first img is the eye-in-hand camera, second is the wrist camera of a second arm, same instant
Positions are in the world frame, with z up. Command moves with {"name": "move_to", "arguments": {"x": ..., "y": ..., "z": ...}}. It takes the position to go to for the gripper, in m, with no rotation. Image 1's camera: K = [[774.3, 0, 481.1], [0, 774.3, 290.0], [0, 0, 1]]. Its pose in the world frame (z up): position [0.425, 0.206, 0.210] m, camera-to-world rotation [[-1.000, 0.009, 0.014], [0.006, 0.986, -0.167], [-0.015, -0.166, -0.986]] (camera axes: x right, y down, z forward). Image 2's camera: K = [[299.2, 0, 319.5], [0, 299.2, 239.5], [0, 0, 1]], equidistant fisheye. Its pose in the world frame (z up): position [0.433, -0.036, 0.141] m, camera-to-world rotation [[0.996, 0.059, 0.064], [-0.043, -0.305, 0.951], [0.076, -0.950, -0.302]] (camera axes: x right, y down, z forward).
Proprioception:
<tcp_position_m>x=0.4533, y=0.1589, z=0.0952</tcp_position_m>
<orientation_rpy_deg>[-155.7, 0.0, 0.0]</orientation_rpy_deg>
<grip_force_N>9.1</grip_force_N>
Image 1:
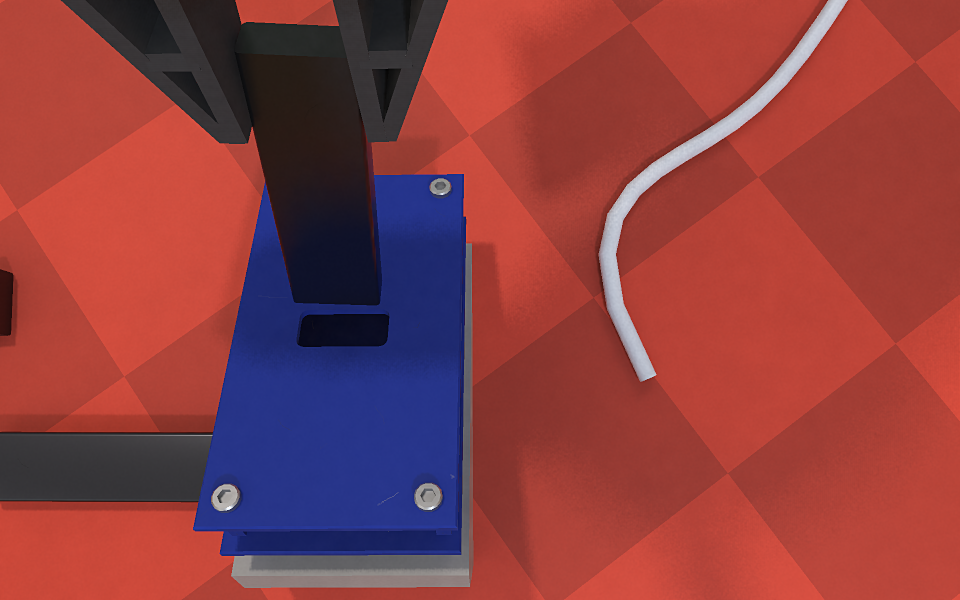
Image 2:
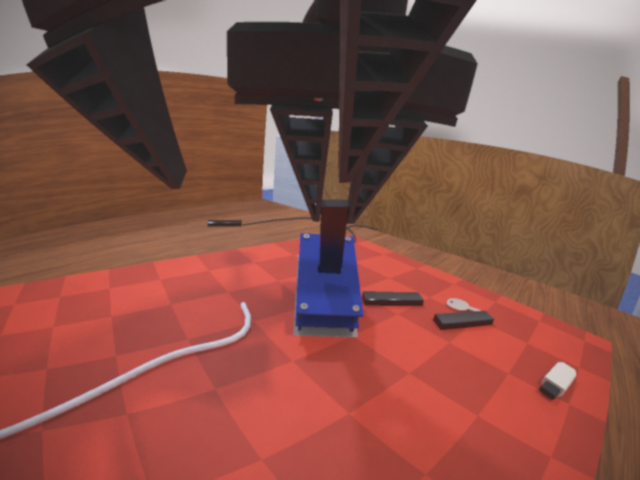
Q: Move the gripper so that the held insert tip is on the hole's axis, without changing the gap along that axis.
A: {"name": "move_to", "arguments": {"x": 0.4535, "y": 0.1621, "z": 0.0966}}
